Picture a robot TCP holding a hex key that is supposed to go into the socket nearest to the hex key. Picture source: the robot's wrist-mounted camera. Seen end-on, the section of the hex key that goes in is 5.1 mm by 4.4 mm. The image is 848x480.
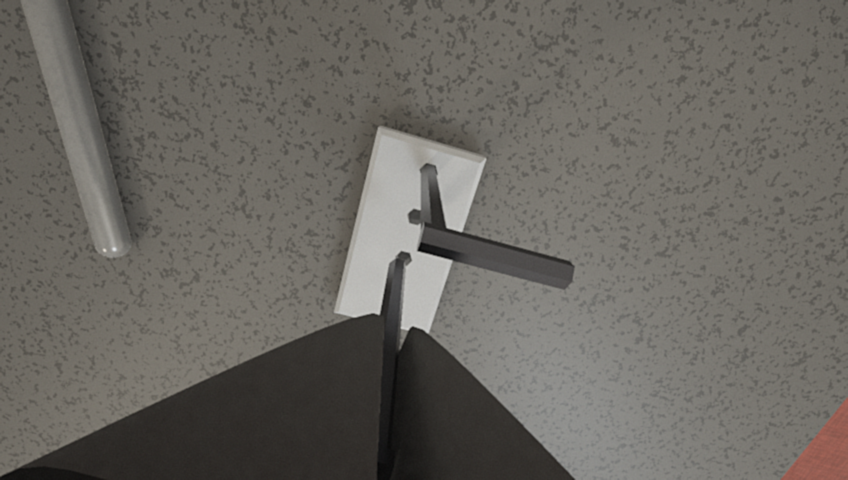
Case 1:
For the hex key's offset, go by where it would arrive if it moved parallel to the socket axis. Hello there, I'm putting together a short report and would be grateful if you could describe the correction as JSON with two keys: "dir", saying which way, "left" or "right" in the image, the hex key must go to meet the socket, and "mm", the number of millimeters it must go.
{"dir": "right", "mm": 1.6}
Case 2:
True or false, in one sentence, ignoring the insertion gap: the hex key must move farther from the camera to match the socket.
True, it must move farther from the camera.
